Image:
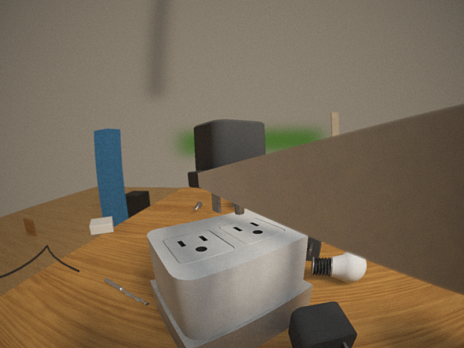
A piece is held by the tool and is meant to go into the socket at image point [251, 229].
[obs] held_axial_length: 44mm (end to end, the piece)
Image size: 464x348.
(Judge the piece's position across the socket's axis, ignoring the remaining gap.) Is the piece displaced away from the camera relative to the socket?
No

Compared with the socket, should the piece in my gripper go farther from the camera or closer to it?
It should go farther from the camera.

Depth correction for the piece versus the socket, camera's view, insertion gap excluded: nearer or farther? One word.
farther

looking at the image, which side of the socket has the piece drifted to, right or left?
left

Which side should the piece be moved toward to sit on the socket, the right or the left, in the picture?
right

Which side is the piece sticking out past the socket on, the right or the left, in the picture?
left
